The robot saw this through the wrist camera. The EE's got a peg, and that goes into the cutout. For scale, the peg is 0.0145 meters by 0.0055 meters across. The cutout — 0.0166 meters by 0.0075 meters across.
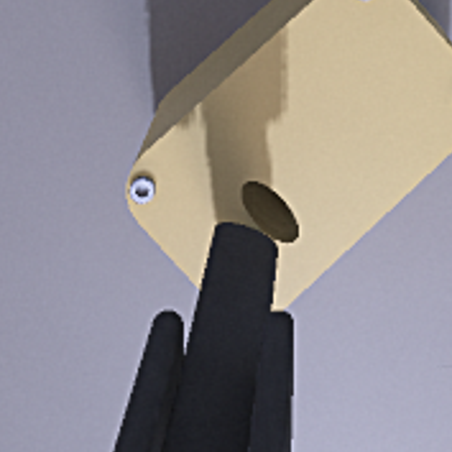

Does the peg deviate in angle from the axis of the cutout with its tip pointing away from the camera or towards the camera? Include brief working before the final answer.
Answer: Tip at (246, 237)
50 mm back along its center line: (218, 402)
If it were straight, that would be at (234, 372)
The difference has a component of 31.4 px away from the camera
At about 6.31 px/mm, that's 31.4 / 6.31 = 5.0 mm
Its tail end leans asin(5.0 / 50) = 6° that way, so its tip points towards the camera
Final answer: towards

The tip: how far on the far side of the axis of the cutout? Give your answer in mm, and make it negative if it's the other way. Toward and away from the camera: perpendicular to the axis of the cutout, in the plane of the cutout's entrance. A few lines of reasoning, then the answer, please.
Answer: Tip at (246, 237), cutout at (270, 212)
Gap along the axis ≈ 1.3 mm
Pushed straight in, it lands at (247, 234)
Its miss has a component of 23.1 px away from the camera
Scale that way ≈ 4.74 px/mm
Offset = 23.1 / 4.74 = 4.9 mm
Final answer: 4.9

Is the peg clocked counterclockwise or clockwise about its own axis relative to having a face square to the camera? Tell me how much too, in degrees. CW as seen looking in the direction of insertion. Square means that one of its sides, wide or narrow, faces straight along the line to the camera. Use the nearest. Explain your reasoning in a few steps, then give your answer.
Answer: Across its tip, its midline runs from (219, 226) to (274, 248)
Square to the camera, that would run from (217, 232) to (276, 241)
So it's rolled about 14° clockwise
Final answer: clockwise, 14°

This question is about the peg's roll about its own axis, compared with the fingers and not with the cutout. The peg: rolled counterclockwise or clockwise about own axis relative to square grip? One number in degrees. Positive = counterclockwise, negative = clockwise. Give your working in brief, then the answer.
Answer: Across its tip, its midline runs from (219, 226) to (274, 248)
Square in the fingers, that would run from (217, 237) to (276, 237)
So it's rolled about 22° clockwise
Final answer: -22

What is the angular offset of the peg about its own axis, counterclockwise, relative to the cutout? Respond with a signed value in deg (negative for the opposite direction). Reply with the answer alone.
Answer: 25
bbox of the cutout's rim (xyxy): [240, 181, 299, 242]
